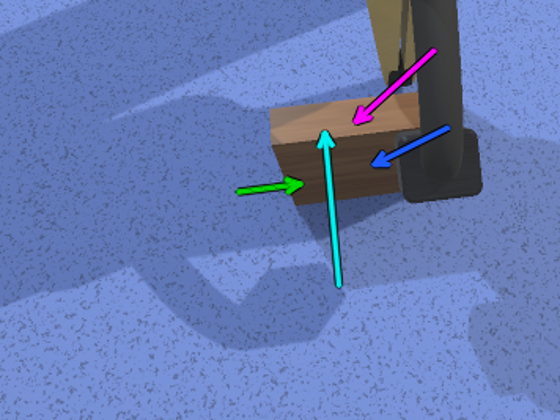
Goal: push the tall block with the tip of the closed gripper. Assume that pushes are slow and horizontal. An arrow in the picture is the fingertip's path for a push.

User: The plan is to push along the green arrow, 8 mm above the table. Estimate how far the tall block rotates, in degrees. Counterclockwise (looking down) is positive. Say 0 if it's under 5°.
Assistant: 0
